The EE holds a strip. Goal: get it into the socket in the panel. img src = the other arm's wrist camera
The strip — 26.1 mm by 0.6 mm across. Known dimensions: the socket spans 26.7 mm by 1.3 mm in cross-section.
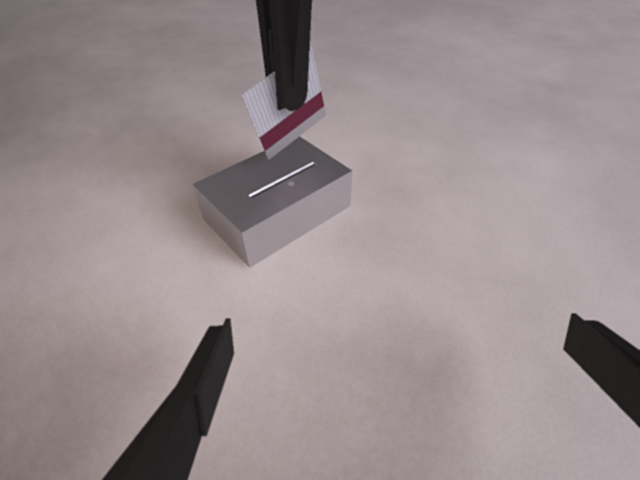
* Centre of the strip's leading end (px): [297, 136]
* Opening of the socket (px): [284, 179]
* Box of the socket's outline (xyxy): [250, 162, 315, 197]
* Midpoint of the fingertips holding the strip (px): [287, 104]
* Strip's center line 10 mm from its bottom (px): [290, 113]
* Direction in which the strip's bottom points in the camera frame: [0.18, 0.51, 0.84]
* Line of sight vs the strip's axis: 48°
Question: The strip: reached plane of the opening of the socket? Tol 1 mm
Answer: No
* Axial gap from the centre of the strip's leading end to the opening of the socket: 9.2 mm
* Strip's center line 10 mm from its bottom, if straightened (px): [296, 109]
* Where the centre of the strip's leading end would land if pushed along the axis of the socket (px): [299, 159]
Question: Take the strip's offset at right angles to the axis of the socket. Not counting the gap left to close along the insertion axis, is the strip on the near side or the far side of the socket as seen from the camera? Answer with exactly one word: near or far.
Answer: far
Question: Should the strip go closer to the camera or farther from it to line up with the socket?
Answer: Closer
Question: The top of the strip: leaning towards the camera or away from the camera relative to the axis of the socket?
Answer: Towards
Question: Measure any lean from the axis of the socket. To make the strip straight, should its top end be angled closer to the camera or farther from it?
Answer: It should be angled farther from the camera.
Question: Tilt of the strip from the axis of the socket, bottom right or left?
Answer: Right
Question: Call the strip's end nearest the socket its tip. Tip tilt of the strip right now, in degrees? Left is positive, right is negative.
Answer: -11°
